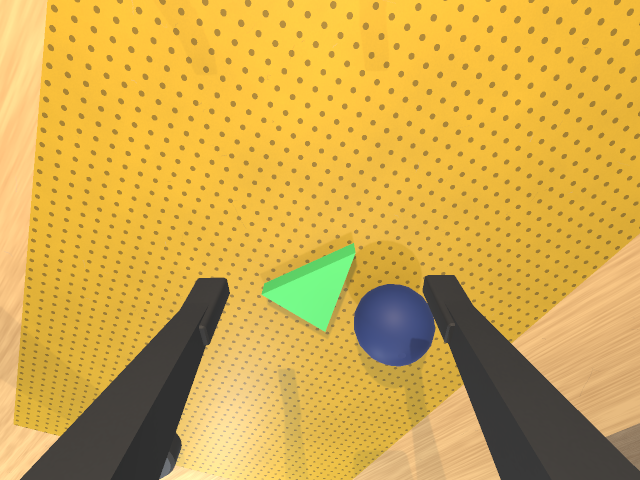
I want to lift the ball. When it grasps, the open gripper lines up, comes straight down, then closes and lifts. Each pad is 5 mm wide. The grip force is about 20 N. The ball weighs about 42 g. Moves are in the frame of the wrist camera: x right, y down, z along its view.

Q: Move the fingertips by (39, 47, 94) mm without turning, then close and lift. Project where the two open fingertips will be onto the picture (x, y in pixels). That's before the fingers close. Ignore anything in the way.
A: (330, 337) and (435, 336)

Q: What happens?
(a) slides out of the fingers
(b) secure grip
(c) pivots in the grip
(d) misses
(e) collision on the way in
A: b

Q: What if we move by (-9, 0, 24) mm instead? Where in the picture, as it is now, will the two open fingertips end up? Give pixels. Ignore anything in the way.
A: (224, 277) and (383, 275)
